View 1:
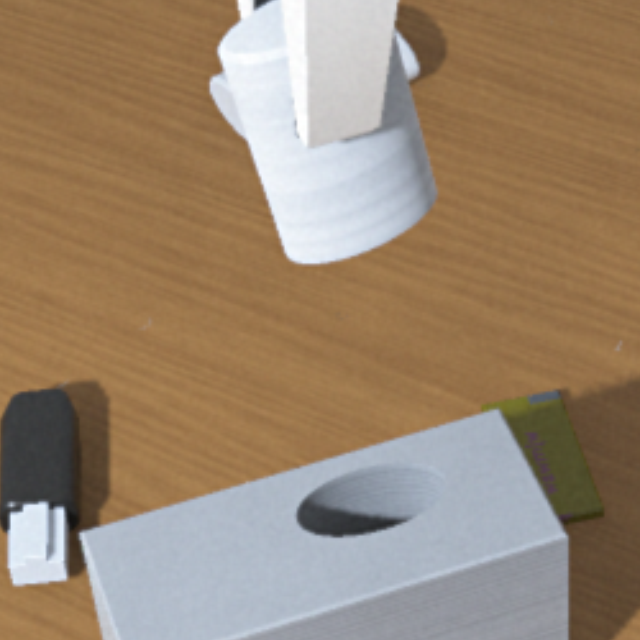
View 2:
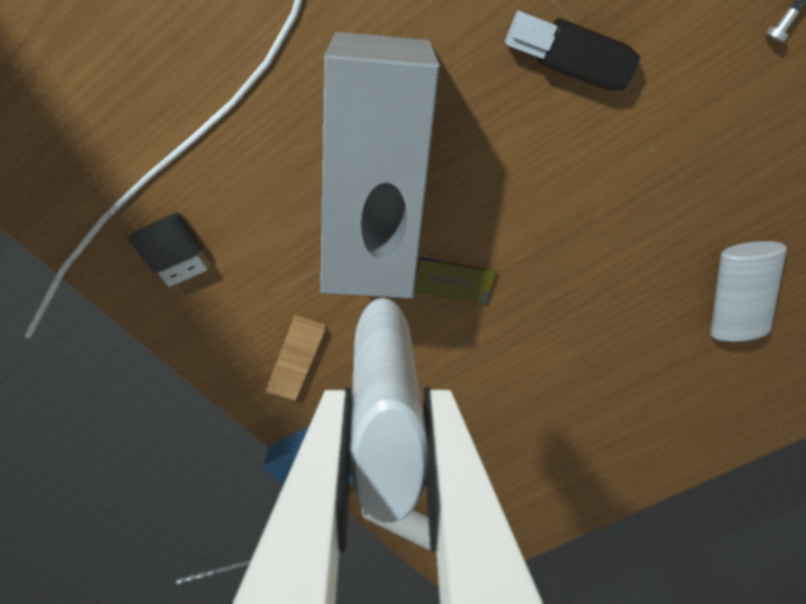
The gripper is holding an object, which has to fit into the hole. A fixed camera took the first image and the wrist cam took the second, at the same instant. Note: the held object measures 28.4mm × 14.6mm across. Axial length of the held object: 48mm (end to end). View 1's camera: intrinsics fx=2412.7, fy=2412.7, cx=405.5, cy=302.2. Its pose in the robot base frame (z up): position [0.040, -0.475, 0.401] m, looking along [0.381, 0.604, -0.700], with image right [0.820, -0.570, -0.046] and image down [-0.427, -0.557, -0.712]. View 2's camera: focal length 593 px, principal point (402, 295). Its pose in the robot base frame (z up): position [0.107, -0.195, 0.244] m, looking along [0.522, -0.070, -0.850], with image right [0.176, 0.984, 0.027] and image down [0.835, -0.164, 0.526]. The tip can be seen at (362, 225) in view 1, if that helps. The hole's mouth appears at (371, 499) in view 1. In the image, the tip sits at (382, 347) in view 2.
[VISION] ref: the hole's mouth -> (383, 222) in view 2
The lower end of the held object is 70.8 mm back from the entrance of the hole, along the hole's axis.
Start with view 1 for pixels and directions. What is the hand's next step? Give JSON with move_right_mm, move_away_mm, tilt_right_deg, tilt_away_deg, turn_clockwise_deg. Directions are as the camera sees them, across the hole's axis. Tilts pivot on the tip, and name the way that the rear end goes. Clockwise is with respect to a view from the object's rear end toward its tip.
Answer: {"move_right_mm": -2.5, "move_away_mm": -0.6, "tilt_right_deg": 9, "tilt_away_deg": 1, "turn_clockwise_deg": 4}

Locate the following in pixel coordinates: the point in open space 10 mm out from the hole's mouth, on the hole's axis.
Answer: (368, 464)

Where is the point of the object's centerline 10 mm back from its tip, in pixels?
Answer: (350, 184)

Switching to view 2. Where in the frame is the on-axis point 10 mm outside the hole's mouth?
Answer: (383, 234)

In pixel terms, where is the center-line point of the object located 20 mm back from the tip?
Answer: (385, 388)

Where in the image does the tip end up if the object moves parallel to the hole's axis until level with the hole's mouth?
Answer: (383, 229)

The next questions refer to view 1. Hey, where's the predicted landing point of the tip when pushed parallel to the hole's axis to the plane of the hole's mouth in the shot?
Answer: (384, 495)
